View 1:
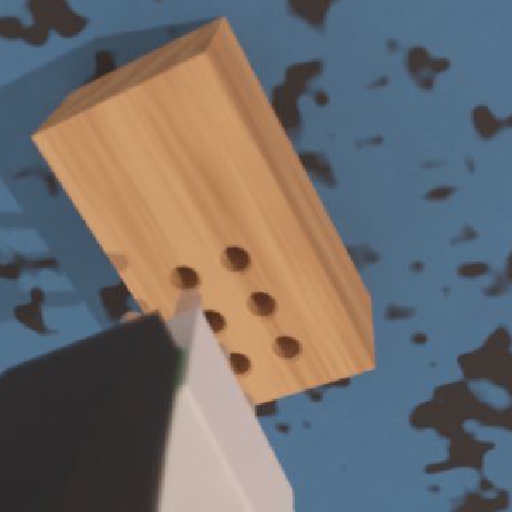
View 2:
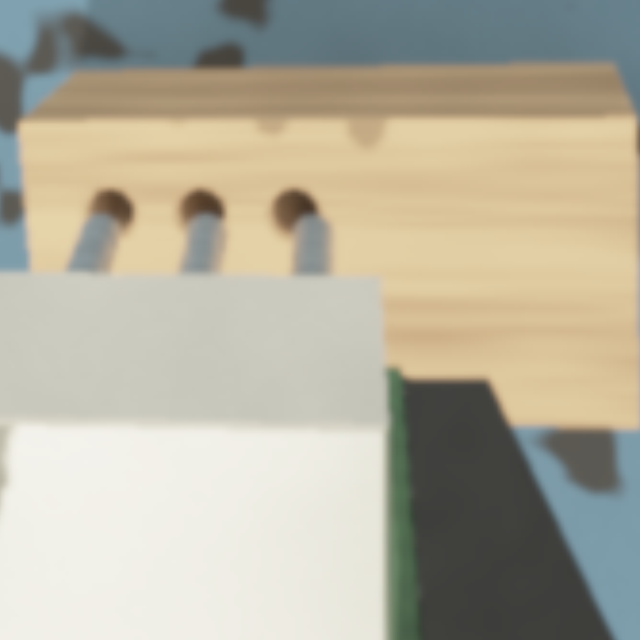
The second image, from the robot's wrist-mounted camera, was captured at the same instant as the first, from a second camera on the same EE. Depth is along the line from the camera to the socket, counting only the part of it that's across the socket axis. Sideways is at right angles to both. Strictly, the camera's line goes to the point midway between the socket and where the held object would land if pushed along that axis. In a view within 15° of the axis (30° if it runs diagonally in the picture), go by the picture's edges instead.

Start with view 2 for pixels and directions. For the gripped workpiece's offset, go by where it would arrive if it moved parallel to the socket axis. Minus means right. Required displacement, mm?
1.1 mm

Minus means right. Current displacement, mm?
-1.1 mm

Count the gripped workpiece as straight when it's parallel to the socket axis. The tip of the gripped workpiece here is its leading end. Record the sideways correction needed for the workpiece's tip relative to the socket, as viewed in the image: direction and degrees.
Right, 8°

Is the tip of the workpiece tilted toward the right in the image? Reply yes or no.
no

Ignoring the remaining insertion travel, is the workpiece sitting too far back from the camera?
No.

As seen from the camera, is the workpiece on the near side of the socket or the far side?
near

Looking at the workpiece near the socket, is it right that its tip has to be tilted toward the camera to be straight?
No

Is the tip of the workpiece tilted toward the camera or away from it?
toward

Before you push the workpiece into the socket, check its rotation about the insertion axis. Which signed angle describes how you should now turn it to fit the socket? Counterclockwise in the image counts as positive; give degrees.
+2°
